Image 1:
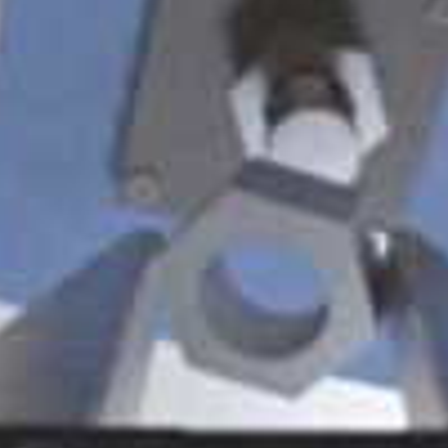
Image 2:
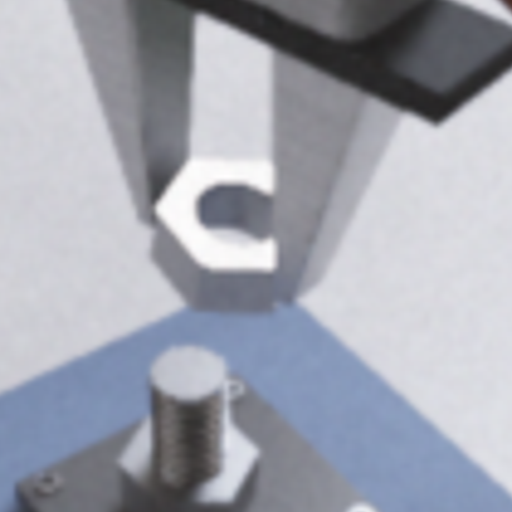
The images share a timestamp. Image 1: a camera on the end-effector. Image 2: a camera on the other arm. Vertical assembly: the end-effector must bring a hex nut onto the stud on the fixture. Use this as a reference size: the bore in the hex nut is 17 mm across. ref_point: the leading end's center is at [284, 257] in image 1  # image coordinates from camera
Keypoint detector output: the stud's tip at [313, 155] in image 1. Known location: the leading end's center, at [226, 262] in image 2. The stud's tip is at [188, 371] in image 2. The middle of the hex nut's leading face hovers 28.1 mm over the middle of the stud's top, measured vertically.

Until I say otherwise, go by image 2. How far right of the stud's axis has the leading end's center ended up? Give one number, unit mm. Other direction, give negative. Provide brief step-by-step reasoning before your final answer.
Leading end at [226, 262], stud at [188, 371]
Gap along the axis ≈ 28.1 mm
Pushed straight on, it lands at [224, 368]
Its miss has a component of 36.0 px right
Scale that way ≈ 4.98 px/mm
Offset = 36.0 / 4.98 = 7.2 mm
=> +7.2
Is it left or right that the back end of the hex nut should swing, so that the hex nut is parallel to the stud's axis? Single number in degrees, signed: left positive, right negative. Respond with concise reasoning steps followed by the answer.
Leading end at [226, 262]
10 mm back along its center line: [234, 226]
If it were straight, that would be at [226, 220]
The difference has a component of 8.0 px right
At about 5.43 px/mm, that's 8.0 / 5.43 = 1.5 mm
Its back end leans asin(1.5 / 10) = 9° that way, so its leading end points left
=> +9
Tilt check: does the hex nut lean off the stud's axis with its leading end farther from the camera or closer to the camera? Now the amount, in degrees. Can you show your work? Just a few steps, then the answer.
Leading end at [226, 262]
10 mm back along its center line: [234, 226]
If it were straight, that would be at [226, 220]
The difference has a component of 4.6 px closer to the camera
At about 3.44 px/mm, that's 4.6 / 3.44 = 1.3 mm
Its back end leans asin(1.3 / 10) = 7° that way, so its leading end points farther from the camera
=> 7° farther
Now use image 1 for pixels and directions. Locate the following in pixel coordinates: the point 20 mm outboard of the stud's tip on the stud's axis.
[318, 198]
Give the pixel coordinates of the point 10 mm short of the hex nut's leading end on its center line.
[269, 287]
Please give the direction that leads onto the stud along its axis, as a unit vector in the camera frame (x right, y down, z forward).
[-0.03, -0.41, 0.91]
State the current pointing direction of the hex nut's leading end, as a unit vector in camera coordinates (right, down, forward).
[0.17, -0.40, 0.90]
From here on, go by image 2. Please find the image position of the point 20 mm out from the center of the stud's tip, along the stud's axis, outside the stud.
[187, 297]
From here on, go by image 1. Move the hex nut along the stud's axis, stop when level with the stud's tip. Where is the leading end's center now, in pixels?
[283, 187]
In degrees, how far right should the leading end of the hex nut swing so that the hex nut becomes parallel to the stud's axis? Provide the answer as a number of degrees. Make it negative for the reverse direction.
-11
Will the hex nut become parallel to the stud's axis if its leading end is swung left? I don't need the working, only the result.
yes
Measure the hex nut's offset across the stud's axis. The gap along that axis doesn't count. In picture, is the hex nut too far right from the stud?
No
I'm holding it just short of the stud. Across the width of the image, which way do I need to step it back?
To the right.
